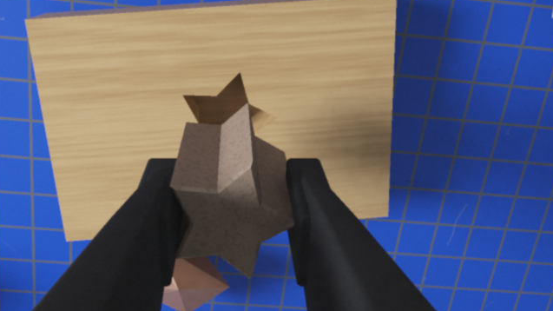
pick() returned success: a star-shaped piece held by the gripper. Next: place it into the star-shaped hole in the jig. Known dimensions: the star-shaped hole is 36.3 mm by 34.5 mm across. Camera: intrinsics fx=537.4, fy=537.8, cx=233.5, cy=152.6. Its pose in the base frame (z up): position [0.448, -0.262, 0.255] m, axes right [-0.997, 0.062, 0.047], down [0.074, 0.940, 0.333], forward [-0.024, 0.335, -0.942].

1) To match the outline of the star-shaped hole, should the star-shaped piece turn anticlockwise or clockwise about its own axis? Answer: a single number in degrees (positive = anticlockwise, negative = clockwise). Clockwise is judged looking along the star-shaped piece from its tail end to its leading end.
+3
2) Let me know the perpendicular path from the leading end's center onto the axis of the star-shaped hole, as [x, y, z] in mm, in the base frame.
[0.1, -2.1, 0.0]
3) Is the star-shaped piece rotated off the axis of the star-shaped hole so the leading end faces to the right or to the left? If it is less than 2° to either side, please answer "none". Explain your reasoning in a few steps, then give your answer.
Leading end at (230, 151)
30 mm back along its center line: (230, 192)
If it were straight, that would be at (235, 187)
The difference has a component of 5.8 px to the left
At about 3.7 px/mm, that's 5.8 / 3.7 = 1.6 mm
Its tail end leans asin(1.6 / 30) = 3° that way, so its leading end points to the right
So: Right
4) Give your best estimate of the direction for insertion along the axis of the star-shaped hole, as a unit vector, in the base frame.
[0.00, 0.00, -1.00]
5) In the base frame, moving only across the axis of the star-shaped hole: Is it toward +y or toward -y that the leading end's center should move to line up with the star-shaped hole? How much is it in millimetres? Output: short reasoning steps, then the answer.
Move to the right ≈ 0.0 mm, along [-1.00, -0.05, 0.00]
Move away from the viewer ≈ -2.1 mm, along [-0.05, 1.00, 0.00]
y: 0.0 × -0.05 + -2.1 × 1.0 = -2.1 mm
So: -y, 2.1 mm
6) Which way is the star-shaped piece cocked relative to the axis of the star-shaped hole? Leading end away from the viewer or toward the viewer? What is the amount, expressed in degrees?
Toward, 2°
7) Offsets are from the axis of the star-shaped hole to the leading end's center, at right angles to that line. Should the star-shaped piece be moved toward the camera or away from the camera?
toward the camera
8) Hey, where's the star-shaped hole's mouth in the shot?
(227, 121)
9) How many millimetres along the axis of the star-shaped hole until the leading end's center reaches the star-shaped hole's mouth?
26.9 mm
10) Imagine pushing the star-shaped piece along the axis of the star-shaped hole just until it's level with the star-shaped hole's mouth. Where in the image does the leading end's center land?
(227, 127)
